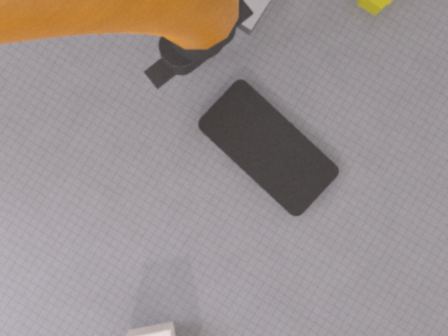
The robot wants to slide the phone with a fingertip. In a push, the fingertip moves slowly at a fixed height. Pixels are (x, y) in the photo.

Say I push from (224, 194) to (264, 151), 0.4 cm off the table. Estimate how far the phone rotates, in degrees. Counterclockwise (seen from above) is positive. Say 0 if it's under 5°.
0
